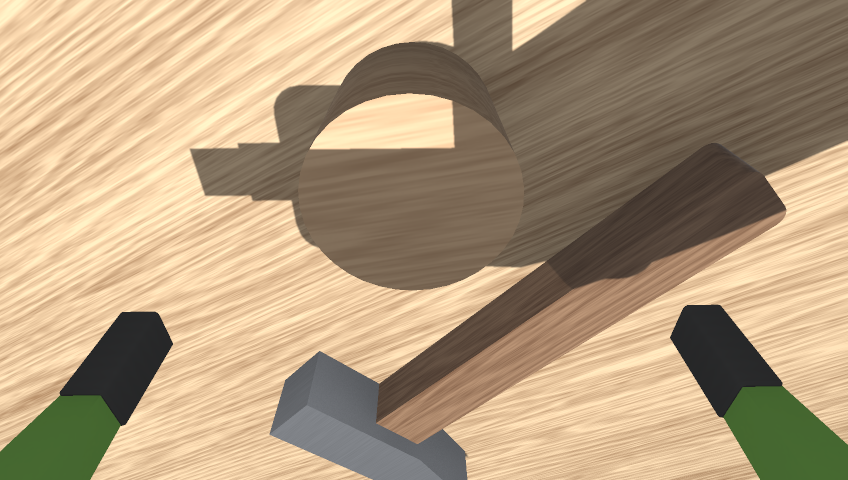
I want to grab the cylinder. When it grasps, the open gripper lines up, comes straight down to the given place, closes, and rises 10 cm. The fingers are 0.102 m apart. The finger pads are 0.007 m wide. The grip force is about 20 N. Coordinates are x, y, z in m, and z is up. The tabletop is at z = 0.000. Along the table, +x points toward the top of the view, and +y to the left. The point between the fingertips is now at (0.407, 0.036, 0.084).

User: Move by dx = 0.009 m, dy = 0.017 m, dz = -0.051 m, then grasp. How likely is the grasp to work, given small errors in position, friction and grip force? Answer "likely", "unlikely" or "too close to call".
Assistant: likely

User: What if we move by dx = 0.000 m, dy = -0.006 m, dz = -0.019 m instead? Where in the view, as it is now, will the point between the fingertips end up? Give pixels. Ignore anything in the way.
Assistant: (448, 263)
